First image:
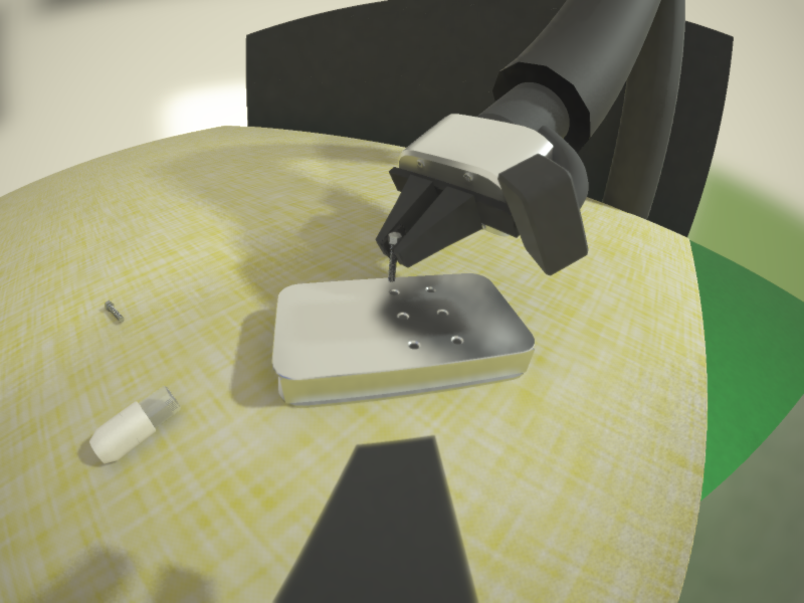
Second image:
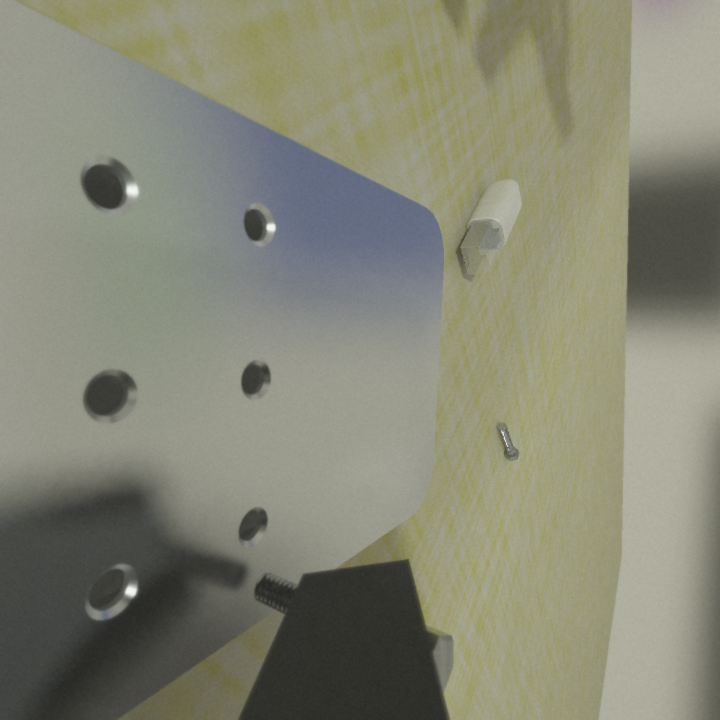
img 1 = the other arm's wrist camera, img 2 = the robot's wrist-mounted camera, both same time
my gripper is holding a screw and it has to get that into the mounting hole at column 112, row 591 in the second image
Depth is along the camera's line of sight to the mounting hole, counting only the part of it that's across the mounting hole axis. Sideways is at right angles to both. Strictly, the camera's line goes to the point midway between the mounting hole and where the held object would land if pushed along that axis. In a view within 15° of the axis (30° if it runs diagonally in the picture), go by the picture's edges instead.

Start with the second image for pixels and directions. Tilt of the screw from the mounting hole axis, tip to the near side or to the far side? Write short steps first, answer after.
If it were straight, the screw would be seen about 53° from end-on
It's seen about 51° from end-on
Its tail end leans 53 - 51 = 2° to the near side, so its tip points to the far side
So: Far side
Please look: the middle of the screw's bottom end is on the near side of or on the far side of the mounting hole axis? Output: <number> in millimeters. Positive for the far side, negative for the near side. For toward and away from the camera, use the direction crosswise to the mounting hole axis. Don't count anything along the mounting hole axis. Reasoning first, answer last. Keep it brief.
The second image: tip at (263, 586), mounting hole at (112, 591)
The first image: tip at (391, 280), mounting hole at (430, 289)
Let g be the gap along the axis, d the offset away from the second image's camera, and s the offset downward in the second image
s ≈ -8.0 mm
In the second image it looks 16.1 mm out along the axis: 0.64 g + 0.77 d + 0.08 s = 16.1
In the first image it looks -21.4 mm across the axis (right is positive): -0.92 d + 0.39 s = -21.4
Solving: g = 2.3 mm, d = 19.9 mm
So: +19.9
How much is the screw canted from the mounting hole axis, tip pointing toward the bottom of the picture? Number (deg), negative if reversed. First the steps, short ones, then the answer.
Tip at (263, 586)
20 mm back along its center line: (384, 642)
If it were straight, that would be at (386, 645)
The difference has a component of 2.4 px toward the top of the picture
At about 9.73 px/mm, that's 2.4 / 9.73 = 0.2 mm
Its tail end leans asin(0.2 / 20) = 1° that way, so its tip points toward the bottom of the picture
So: +1
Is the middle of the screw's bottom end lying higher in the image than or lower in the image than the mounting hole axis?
Higher
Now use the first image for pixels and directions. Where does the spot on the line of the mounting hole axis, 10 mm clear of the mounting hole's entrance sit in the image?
(432, 273)
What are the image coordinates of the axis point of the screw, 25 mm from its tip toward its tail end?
(395, 238)
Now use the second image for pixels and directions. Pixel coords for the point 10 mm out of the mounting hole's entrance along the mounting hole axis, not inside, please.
(169, 629)
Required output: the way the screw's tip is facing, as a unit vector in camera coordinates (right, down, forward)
[-0.82, -0.05, 0.57]
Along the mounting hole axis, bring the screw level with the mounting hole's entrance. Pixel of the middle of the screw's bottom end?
(251, 580)
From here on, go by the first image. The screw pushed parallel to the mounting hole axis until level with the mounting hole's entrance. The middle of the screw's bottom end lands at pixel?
(391, 284)
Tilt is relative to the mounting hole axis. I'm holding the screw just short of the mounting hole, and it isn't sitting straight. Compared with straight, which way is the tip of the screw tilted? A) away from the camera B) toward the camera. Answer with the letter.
A
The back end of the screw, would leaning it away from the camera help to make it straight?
Yes
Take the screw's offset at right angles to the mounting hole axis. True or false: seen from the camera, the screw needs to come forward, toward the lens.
True
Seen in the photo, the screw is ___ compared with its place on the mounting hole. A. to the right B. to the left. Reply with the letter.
B
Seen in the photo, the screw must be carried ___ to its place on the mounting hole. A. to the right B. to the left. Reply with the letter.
A
